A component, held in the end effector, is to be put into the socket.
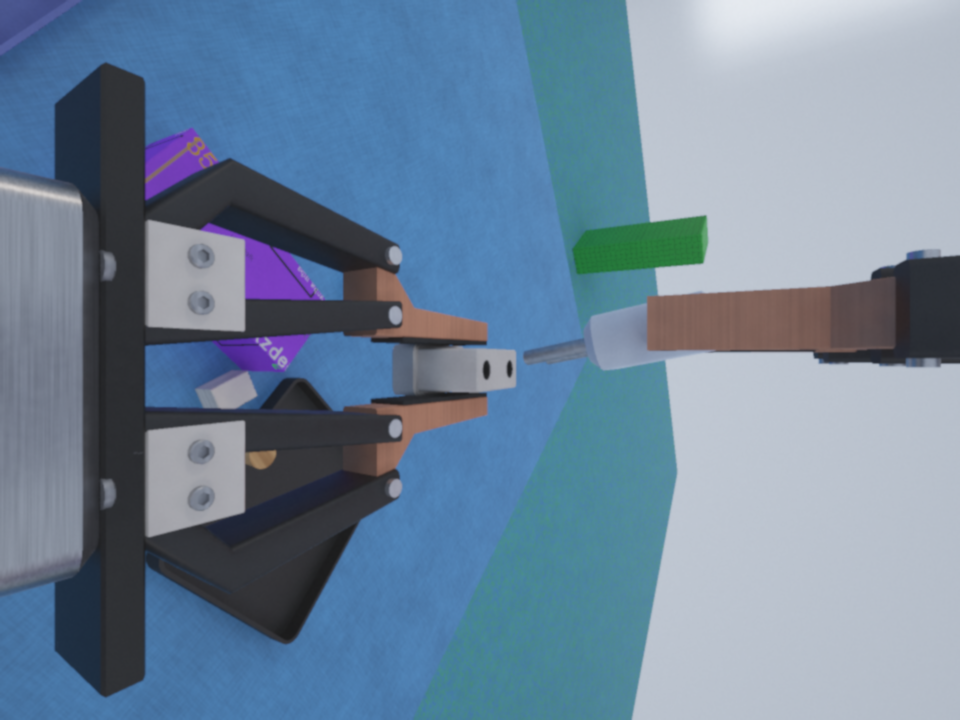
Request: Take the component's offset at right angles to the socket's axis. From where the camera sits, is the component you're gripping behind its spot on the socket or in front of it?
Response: Behind
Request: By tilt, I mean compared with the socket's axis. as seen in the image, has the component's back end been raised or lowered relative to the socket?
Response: it's been raised.
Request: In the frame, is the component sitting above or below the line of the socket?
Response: Above
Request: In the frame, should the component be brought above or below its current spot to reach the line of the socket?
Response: Below
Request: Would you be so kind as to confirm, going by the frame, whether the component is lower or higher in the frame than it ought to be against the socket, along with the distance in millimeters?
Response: Higher, 4 mm
